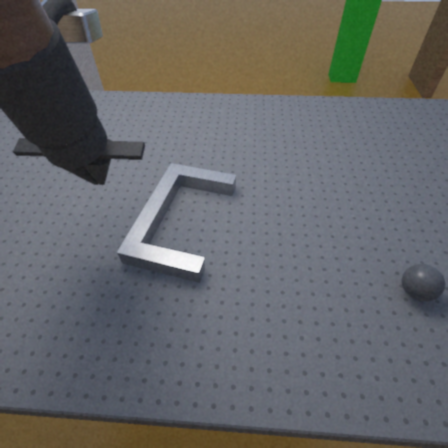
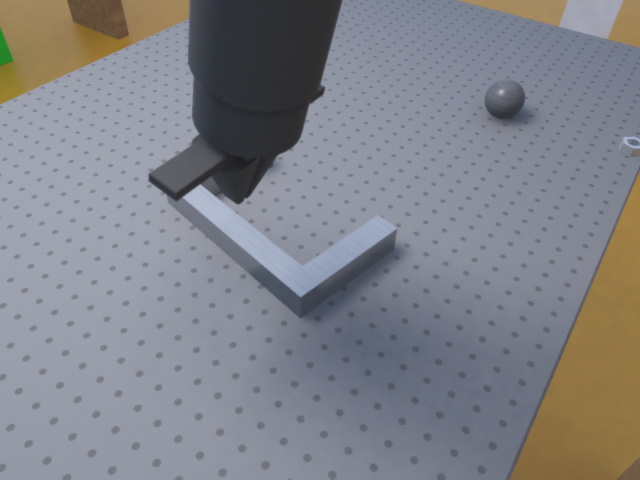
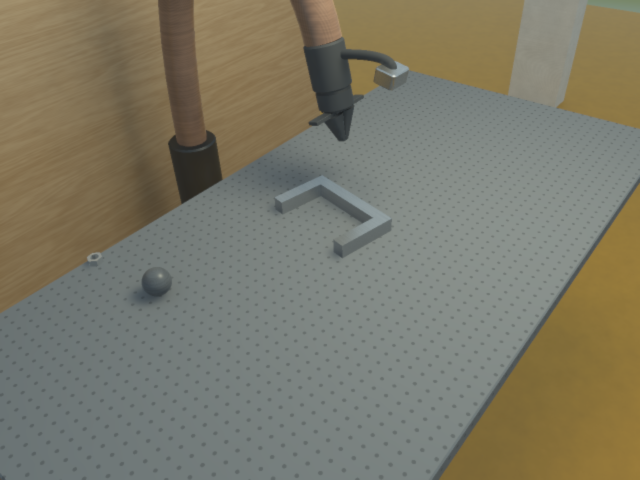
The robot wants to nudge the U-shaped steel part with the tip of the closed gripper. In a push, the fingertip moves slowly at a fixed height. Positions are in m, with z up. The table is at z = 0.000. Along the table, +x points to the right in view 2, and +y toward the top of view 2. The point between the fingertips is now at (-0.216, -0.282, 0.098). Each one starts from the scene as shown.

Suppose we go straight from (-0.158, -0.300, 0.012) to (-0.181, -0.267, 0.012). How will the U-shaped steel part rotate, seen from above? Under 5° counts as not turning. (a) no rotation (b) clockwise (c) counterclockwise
a

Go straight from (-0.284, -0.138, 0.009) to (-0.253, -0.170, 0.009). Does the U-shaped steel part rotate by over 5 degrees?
No

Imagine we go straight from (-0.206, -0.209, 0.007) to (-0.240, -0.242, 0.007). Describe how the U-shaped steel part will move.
It slides along with almost no turn.

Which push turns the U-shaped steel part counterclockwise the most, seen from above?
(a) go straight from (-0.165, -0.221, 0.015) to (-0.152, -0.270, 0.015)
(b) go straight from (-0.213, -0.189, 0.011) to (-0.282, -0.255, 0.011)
(b)

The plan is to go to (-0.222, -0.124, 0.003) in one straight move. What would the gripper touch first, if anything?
The U-shaped steel part

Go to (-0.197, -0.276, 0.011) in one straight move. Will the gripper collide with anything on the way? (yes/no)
yes
